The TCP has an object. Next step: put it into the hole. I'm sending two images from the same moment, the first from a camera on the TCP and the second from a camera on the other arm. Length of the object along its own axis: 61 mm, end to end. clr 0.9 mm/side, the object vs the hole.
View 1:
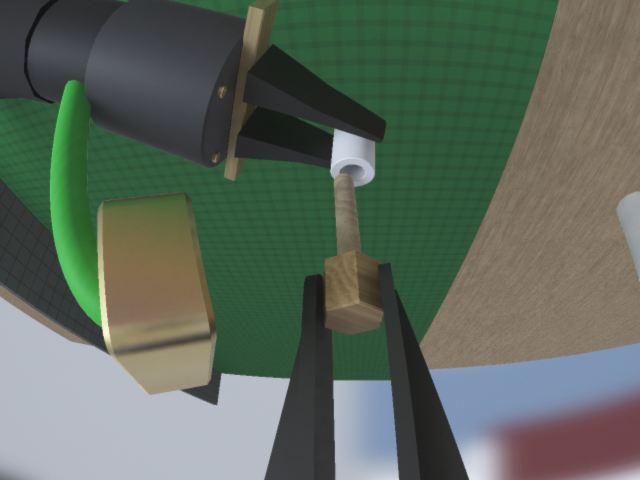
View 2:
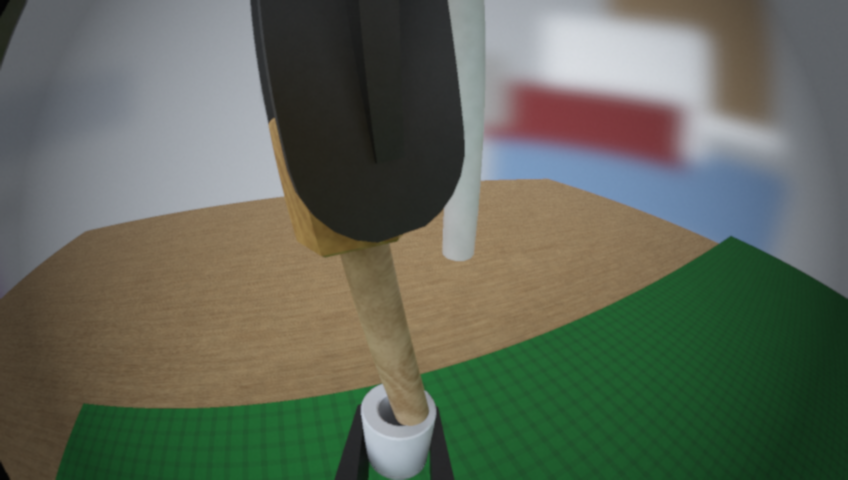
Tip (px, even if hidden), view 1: (343, 180)
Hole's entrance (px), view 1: (352, 173)
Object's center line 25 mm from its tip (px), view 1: (347, 226)
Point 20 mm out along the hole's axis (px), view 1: (350, 216)
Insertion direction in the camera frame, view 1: [0.09, -0.85, 0.52]
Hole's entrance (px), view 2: (398, 408)
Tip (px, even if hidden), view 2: (412, 413)
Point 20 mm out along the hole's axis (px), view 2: (400, 348)
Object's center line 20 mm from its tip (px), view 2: (392, 349)
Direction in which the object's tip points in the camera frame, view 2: [0.14, 0.92, 0.37]
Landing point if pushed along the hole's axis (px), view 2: (412, 417)
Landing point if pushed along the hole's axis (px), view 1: (343, 176)

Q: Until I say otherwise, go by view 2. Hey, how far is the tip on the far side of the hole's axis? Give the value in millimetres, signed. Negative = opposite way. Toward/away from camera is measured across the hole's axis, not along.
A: -3

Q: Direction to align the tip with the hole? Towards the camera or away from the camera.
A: Away

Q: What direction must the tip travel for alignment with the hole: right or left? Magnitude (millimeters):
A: 3 mm left

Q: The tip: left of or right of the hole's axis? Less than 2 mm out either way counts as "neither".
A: Right

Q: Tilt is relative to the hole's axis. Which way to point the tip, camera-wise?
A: Away from the camera.

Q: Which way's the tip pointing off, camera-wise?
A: Toward the camera.

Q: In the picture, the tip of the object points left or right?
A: right

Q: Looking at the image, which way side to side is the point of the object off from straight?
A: Right

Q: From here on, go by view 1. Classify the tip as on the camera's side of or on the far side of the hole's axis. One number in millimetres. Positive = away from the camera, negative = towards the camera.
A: 2
